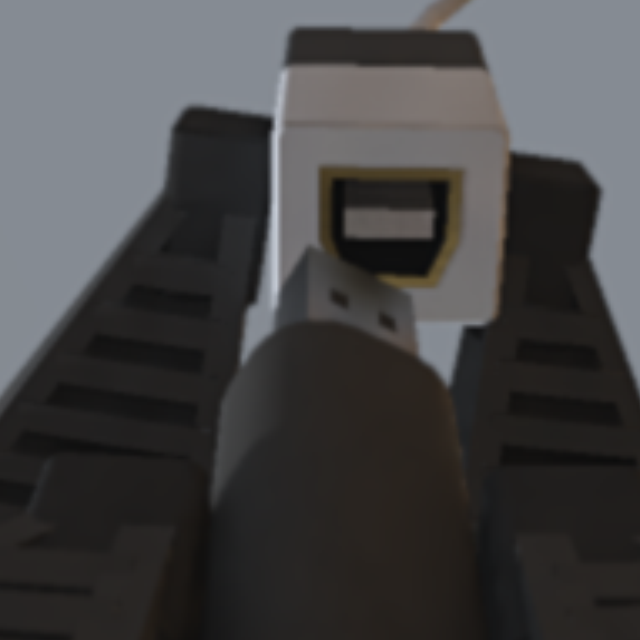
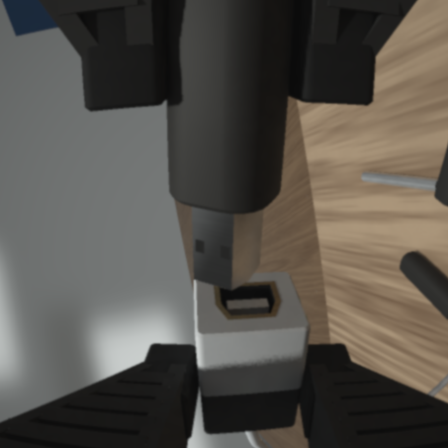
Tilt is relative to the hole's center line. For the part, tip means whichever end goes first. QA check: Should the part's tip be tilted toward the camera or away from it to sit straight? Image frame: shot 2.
The tip should be tilted 2° toward the camera.
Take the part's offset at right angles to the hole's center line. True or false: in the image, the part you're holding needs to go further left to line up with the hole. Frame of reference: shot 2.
False
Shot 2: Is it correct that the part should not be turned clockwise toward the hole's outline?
Yes
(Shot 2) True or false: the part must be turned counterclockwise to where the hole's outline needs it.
True
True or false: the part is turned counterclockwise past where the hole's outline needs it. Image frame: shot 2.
False
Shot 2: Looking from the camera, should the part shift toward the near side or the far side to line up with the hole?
Far side
